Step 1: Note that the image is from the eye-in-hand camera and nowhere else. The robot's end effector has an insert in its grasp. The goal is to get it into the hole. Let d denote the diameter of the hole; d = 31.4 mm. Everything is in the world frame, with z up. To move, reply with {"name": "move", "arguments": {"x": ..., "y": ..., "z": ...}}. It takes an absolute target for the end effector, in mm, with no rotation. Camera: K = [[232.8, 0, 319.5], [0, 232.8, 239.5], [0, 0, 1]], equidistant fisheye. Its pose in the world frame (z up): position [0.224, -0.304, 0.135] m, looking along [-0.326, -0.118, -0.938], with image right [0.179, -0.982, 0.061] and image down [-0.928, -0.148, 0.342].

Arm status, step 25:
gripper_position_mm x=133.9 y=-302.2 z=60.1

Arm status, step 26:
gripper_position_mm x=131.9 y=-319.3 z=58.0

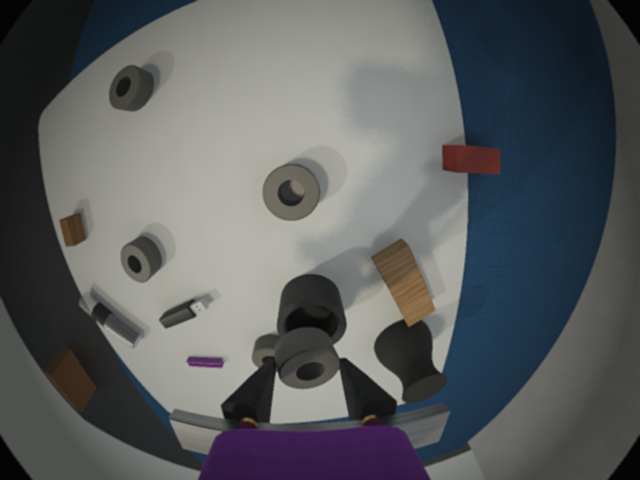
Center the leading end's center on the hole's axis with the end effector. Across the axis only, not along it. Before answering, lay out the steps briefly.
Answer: Now at x=131.9 y=-319.3 z=58.0
Move by x=-1.8 y=-5.5 z=0.0
x: 131.9 - 1.8 = 130.1
y: -319.3 - 5.5 = -324.8
z: 58.0 + 0.0 = 58.0
=> {"name": "move", "arguments": {"x": 130.1, "y": -324.8, "z": 58.0}}
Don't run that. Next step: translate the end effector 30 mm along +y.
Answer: {"name": "move", "arguments": {"x": 131.9, "y": -289.3, "z": 58.0}}
